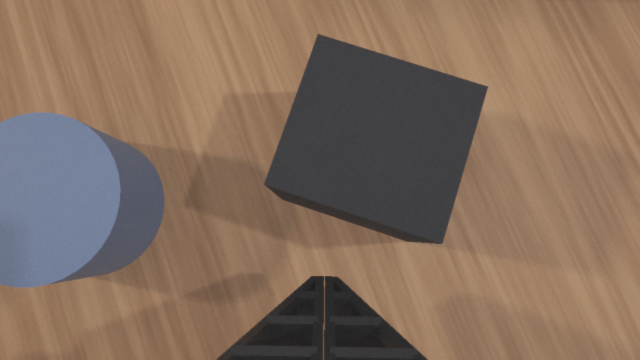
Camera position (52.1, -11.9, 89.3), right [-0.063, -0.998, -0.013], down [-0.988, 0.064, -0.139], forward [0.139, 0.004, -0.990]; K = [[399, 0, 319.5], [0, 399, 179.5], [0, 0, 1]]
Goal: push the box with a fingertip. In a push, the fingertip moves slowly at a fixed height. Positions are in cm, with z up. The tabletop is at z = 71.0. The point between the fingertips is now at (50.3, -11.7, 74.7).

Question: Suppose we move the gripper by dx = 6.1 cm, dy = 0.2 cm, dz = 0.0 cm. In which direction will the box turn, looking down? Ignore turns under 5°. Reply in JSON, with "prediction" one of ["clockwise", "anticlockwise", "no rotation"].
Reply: {"prediction": "clockwise"}
